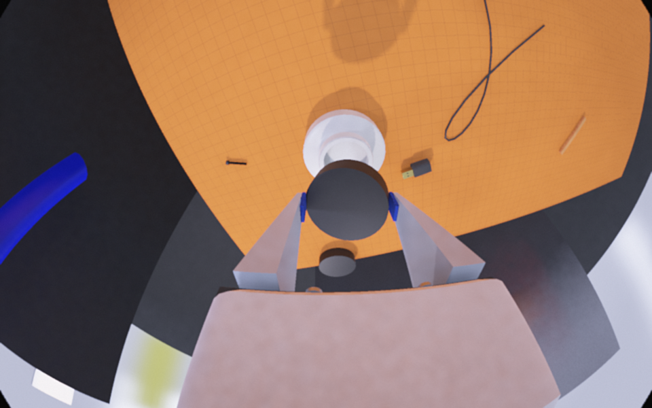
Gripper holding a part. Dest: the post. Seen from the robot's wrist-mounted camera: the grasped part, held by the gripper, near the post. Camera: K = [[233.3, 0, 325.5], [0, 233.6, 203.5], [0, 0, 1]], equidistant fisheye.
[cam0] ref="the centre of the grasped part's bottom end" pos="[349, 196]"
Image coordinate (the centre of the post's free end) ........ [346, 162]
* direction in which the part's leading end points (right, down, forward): [0.24, -0.51, 0.83]
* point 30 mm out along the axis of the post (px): [349, 182]
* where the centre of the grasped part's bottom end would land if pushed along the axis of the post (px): [343, 158]
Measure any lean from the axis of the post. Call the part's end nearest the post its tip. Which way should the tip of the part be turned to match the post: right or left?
Left
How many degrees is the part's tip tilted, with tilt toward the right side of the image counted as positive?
13°
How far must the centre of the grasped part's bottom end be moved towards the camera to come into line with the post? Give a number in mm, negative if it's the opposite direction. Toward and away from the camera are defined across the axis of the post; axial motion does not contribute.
-4.3
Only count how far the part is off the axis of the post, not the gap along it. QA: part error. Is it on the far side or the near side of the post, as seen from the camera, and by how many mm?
Near side, 4.3 mm
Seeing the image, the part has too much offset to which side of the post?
The left
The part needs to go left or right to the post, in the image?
Right
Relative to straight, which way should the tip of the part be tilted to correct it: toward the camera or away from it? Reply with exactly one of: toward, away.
toward
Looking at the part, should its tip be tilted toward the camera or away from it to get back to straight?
toward
